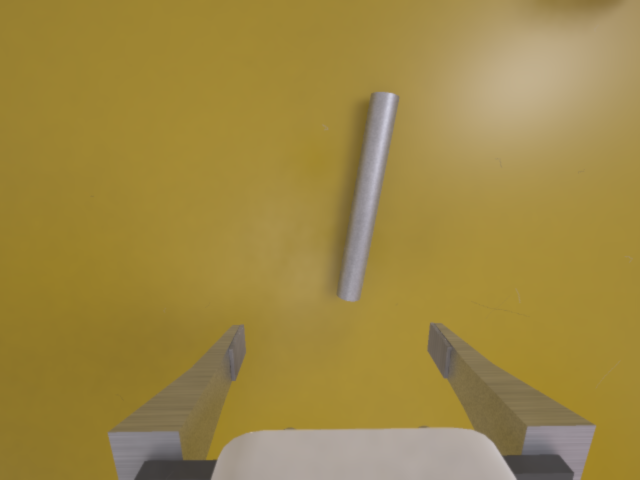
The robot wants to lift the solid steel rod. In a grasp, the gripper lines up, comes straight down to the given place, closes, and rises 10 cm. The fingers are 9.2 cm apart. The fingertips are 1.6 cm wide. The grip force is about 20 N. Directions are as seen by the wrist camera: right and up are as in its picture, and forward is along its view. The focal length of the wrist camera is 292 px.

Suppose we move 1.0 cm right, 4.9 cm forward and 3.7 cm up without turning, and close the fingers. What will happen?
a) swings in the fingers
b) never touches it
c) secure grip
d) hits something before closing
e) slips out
c
